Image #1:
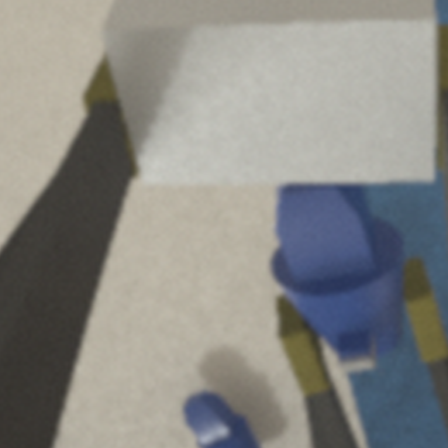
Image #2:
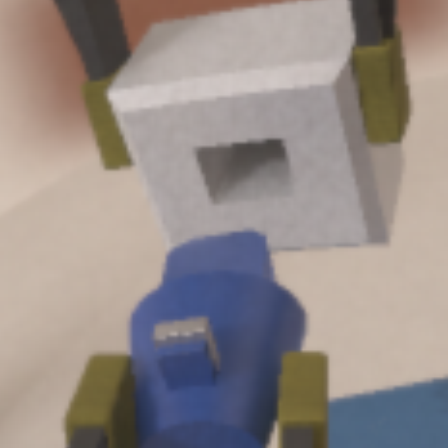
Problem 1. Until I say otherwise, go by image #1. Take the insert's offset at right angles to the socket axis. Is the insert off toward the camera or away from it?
away

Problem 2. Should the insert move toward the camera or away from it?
toward

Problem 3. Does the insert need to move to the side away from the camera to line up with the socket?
No

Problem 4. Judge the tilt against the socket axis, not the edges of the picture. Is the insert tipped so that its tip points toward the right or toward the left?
Its tip points toward the left.

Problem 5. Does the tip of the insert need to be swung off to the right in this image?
Yes.

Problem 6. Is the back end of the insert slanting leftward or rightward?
It slants rightward.

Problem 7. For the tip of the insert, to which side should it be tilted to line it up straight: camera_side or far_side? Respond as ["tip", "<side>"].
["tip", "camera_side"]

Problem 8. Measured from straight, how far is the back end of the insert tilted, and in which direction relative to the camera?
4°, toward the camera
